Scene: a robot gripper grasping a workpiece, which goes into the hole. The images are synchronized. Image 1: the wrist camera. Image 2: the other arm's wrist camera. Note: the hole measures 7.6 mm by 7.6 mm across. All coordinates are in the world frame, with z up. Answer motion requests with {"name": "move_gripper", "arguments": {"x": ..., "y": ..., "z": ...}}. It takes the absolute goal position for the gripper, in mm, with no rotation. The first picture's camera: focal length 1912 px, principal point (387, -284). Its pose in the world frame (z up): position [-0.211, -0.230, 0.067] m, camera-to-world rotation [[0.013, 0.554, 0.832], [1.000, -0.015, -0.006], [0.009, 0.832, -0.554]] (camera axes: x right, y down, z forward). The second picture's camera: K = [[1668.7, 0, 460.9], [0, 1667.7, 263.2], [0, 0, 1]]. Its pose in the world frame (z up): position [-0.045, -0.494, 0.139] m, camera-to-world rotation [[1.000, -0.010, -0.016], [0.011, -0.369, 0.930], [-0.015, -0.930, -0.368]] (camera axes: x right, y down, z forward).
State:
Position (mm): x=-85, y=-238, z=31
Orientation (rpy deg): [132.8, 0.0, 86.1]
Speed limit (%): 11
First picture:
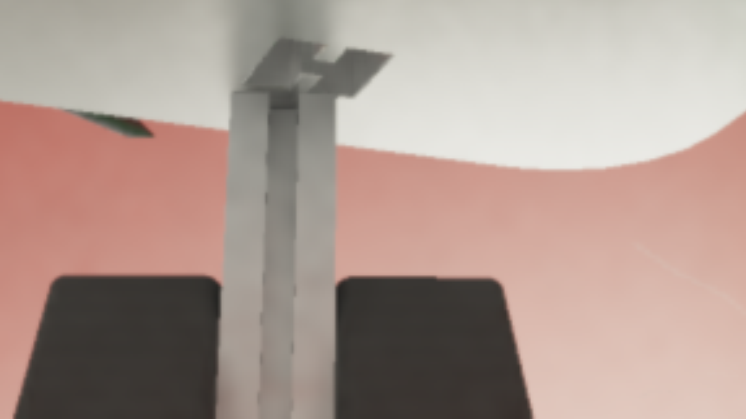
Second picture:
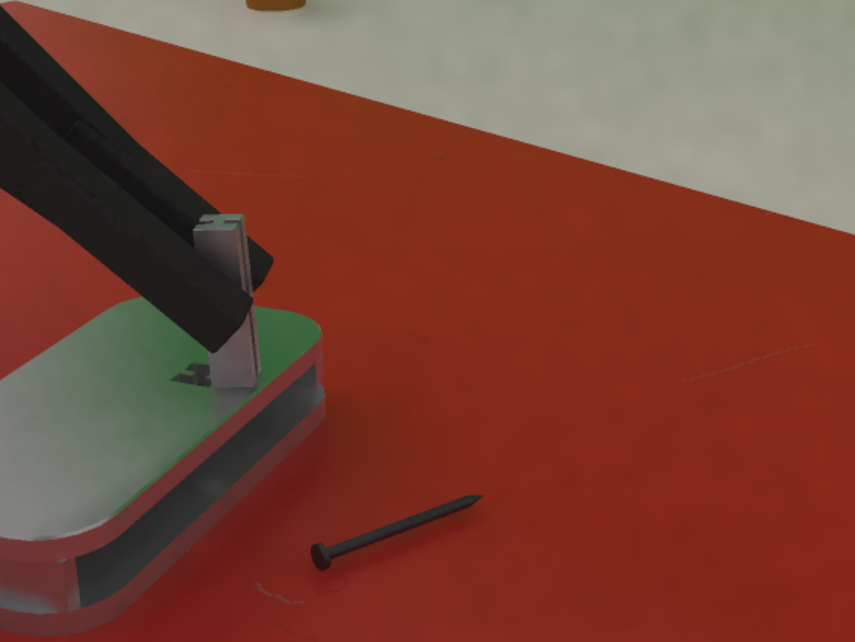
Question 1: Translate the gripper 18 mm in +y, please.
{"name": "move_gripper", "arguments": {"x": -85, "y": -220, "z": 31}}
